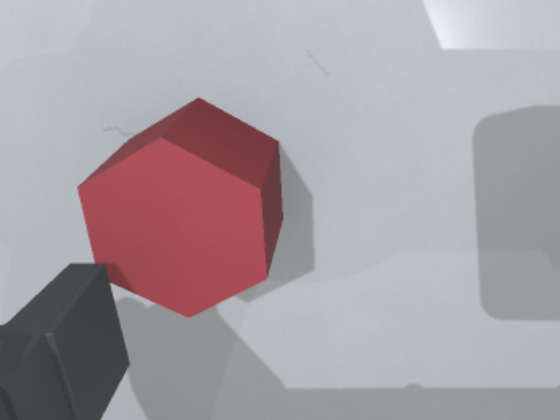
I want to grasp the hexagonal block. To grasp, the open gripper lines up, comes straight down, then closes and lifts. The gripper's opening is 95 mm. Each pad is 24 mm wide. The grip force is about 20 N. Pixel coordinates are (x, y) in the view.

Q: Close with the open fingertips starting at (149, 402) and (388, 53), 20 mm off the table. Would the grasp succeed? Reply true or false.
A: true
